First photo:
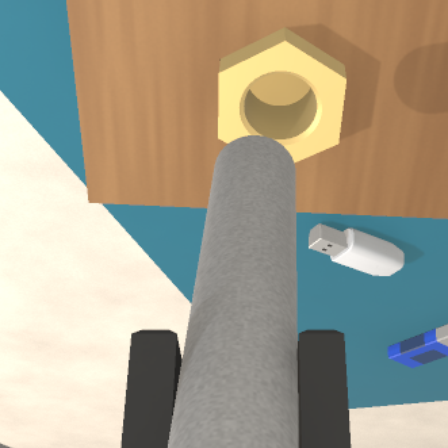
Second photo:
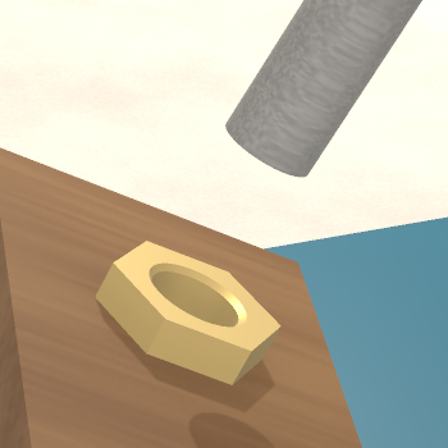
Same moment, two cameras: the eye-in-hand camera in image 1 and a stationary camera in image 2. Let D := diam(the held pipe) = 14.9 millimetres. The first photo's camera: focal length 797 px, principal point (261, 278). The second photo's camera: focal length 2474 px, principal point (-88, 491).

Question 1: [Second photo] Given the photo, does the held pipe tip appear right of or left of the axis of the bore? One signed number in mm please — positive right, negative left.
-1.6
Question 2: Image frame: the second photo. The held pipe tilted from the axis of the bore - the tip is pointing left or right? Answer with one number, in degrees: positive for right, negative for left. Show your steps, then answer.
Tip at (267, 148)
20 mm back along its center line: (337, 39)
If it were straight, that would be at (329, 36)
The difference has a component of 8.5 px right
At about 6.68 px/mm, that's 8.5 / 6.68 = 1.3 mm
Its tail end leans asin(1.3 / 20) = 4° that way, so its tip points left
=> -4
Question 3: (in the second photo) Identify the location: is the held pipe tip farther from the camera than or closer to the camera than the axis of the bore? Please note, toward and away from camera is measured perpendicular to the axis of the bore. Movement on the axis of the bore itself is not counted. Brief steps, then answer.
The second photo: tip at (267, 148), bore at (198, 294)
The first photo: tip at (254, 172), bore at (280, 109)
Let g be the gap along the axis, d the offset away from the second photo's camera, and s the offset to the right in the second photo
s ≈ -1.6 mm
In the second photo it looks 24.6 mm out along the axis: 0.92 g + 0.38 d = 24.6
In the first photo it looks -4.9 mm across the axis (right is positive): -0.91 d + 0.42 s = -4.9
Solving: g = 24.8 mm, d = 4.6 mm
=> Farther
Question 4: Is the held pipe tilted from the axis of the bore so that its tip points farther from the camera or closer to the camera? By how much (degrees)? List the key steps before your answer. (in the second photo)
Tip at (267, 148)
20 mm back along its center line: (337, 39)
If it were straight, that would be at (329, 36)
The difference has a component of 1.8 px farther from the camera
At about 1.88 px/mm, that's 1.8 / 1.88 = 1.0 mm
Its tail end leans asin(1.0 / 20) = 3° that way, so its tip points closer to the camera
=> 3 degrees closer
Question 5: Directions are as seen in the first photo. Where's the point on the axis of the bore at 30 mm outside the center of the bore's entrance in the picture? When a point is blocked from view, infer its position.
(281, 190)
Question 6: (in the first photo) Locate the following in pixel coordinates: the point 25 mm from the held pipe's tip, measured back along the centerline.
(249, 247)
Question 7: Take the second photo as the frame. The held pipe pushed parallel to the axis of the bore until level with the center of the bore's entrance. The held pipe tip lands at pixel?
(194, 280)
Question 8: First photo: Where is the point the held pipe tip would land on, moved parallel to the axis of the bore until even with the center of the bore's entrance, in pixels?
(256, 108)
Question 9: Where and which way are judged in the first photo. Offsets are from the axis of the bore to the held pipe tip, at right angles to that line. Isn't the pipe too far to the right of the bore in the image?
No
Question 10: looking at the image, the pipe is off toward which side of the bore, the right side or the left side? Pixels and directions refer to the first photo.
the left side
